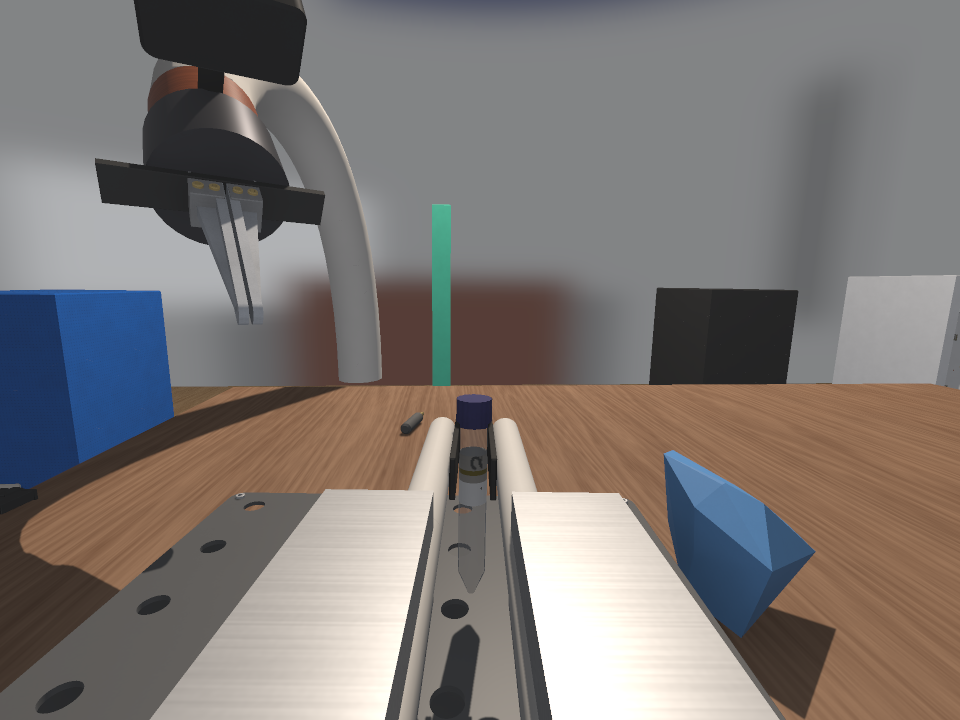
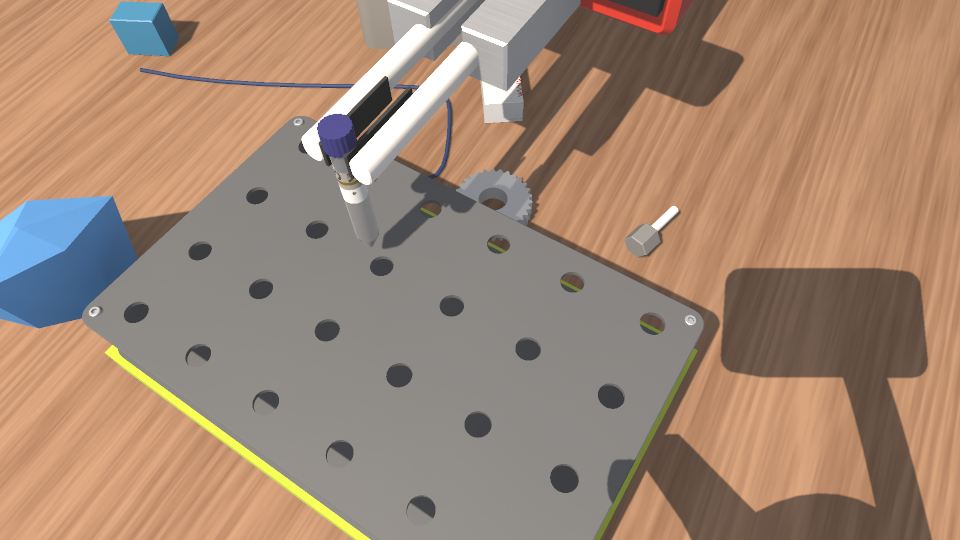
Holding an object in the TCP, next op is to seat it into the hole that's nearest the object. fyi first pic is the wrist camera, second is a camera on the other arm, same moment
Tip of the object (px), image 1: [471, 591]
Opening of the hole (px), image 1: [454, 608]
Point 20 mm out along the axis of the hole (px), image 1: [455, 553]
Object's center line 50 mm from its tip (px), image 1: [473, 441]
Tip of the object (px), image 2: [371, 244]
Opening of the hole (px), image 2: [381, 266]
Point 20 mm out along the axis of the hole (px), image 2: [373, 236]
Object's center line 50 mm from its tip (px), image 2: [344, 156]
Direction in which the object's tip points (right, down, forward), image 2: [0.04, 0.52, 0.85]
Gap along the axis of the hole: 8.0 mm
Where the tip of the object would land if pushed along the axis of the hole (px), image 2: [374, 256]
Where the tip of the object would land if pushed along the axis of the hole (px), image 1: [470, 613]
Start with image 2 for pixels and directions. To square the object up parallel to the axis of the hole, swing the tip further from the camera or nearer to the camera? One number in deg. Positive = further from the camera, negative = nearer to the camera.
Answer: 0
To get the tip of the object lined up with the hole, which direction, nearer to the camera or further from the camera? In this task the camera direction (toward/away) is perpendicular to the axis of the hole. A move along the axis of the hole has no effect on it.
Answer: Nearer
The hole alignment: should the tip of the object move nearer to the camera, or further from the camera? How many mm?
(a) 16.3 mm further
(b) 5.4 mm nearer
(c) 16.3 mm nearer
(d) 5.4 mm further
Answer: b
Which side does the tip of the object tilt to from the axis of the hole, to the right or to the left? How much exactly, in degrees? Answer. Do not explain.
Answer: Right, 1°
